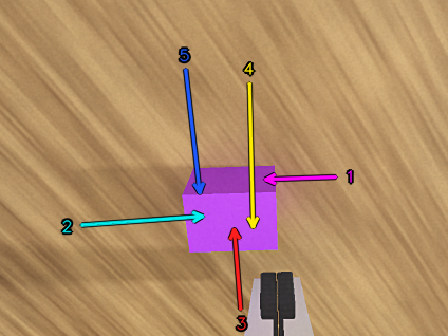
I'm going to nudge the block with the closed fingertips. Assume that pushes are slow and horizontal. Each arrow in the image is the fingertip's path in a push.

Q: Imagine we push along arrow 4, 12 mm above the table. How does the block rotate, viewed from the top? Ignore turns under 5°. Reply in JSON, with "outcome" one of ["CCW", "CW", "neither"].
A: {"outcome": "CW"}

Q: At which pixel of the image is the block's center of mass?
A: (233, 207)

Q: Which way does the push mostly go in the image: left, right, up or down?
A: down

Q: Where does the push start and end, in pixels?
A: From (249, 83) to (253, 226)
